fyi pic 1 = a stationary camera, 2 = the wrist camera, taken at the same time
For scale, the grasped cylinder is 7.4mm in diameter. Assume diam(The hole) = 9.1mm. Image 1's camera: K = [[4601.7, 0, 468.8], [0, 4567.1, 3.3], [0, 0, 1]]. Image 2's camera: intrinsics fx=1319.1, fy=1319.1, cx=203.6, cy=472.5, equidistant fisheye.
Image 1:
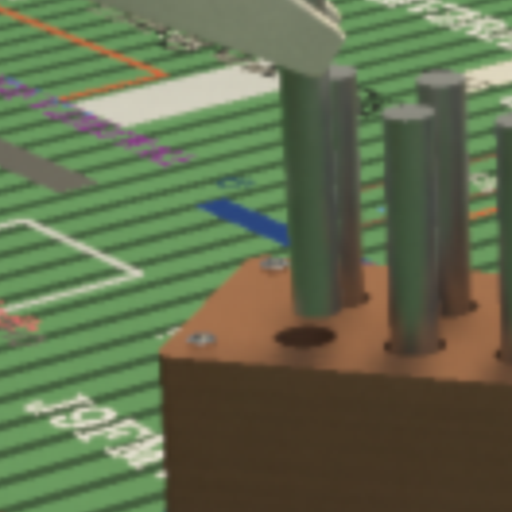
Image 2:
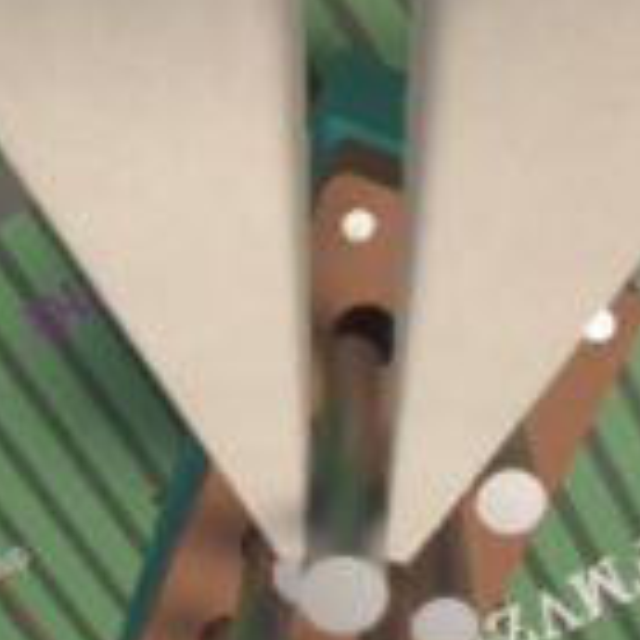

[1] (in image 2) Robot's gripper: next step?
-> Move the grasped cylinder 1.9 mm right and 1.9 mm closer to the camera. Then guide it straight in.

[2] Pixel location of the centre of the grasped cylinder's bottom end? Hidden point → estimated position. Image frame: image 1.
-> (317, 309)

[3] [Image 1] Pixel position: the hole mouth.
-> (305, 336)

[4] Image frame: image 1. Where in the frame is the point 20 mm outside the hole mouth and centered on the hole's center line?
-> (300, 207)

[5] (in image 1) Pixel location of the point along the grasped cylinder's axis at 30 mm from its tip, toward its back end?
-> (306, 112)

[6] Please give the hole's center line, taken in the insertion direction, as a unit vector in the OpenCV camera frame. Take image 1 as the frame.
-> [0.02, 0.96, 0.28]

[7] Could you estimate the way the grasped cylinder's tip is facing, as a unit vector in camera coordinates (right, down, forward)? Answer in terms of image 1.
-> [0.04, 0.96, 0.28]

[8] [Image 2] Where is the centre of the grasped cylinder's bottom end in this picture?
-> (351, 363)

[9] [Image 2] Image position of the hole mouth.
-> (366, 337)

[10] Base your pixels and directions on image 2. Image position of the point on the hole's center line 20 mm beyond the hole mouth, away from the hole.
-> (366, 392)

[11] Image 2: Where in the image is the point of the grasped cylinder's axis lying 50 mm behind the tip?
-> (345, 539)

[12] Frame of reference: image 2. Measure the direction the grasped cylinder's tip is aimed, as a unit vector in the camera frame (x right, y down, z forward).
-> [0.11, -0.40, 0.91]

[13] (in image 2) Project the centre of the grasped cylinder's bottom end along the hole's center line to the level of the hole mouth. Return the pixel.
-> (351, 350)

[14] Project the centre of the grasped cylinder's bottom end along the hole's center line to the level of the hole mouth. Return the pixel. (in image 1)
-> (319, 340)

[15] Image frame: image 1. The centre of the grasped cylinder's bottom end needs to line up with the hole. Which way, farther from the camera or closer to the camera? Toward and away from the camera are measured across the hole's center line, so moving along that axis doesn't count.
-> Farther

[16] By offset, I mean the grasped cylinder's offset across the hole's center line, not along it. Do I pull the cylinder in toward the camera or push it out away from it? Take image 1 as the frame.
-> Push it out away from the camera, 1.8 mm.
